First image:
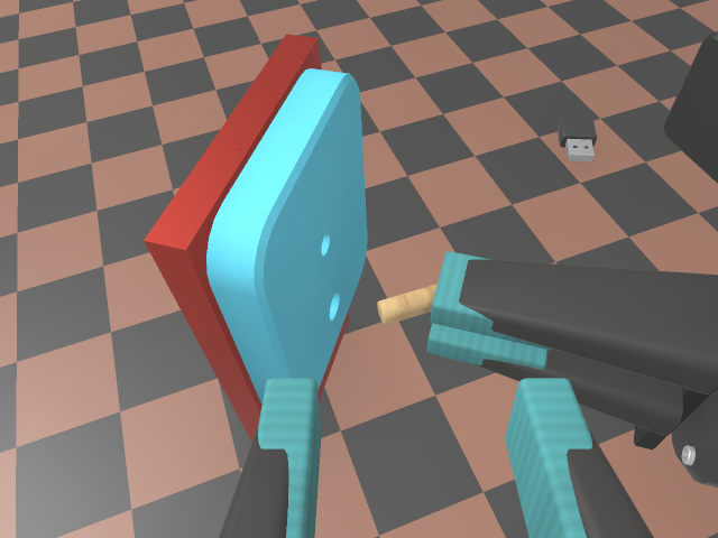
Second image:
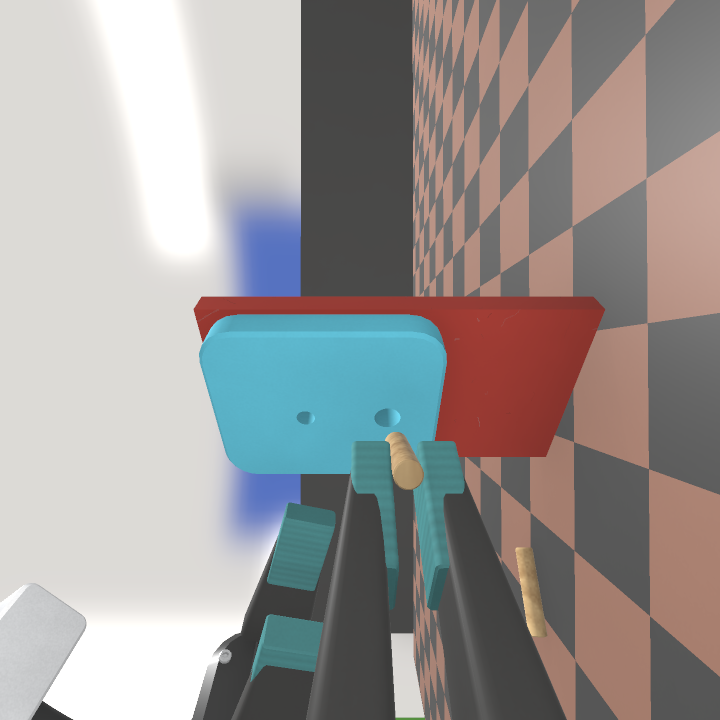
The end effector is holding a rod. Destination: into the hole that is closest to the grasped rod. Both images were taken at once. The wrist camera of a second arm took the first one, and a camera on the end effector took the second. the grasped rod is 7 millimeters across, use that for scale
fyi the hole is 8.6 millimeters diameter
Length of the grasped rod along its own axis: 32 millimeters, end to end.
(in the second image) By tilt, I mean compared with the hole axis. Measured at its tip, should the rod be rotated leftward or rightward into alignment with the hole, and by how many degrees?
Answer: Rightward, 4°

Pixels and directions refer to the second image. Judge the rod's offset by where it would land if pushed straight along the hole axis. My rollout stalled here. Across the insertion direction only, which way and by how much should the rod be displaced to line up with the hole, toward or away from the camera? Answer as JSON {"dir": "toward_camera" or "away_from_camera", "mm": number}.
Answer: {"dir": "away_from_camera", "mm": 2}

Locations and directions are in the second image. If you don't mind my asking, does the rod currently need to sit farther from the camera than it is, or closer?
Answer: farther

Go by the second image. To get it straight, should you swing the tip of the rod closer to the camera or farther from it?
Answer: closer

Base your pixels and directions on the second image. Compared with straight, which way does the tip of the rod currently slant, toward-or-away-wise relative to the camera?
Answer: Away from the camera

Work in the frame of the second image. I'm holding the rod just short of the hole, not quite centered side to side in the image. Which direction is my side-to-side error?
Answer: Rightward.

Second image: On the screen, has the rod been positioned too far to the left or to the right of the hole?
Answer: It has been positioned too far to the right.
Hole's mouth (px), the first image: [334, 305]
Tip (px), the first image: [380, 313]
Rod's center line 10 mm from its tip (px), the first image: [414, 303]
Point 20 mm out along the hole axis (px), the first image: [404, 321]
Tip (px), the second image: [396, 443]
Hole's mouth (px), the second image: [387, 418]
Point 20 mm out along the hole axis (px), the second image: [391, 466]
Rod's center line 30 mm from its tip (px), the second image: [407, 472]
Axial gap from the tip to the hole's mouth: 13 mm
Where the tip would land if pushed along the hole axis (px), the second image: [393, 413]
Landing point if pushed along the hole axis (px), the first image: [337, 303]
